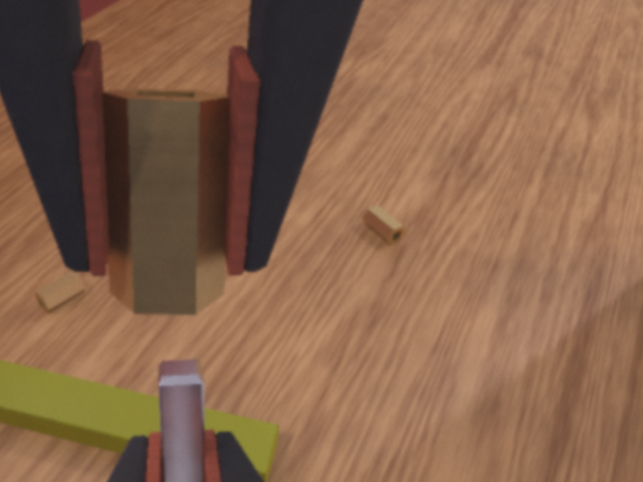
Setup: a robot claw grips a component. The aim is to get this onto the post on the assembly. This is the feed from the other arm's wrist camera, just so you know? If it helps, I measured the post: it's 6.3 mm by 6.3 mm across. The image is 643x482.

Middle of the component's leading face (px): (167, 295)
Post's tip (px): (180, 367)
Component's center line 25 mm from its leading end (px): (166, 99)
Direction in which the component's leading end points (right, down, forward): [-0.04, 0.91, 0.42]
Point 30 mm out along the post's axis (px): (173, 152)
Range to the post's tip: 8.9 cm
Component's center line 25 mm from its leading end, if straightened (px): (159, 99)
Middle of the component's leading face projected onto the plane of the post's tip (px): (170, 367)
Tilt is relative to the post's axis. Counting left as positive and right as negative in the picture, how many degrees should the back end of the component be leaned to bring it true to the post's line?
2°
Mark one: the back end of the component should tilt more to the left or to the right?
left
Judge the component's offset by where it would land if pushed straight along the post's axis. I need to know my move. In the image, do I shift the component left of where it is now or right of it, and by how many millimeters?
Right of it, 1.4 mm
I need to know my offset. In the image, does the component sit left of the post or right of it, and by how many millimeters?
Left of it, 1.4 mm
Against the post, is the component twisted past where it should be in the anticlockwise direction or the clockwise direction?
clockwise
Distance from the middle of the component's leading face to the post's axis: 1.4 mm
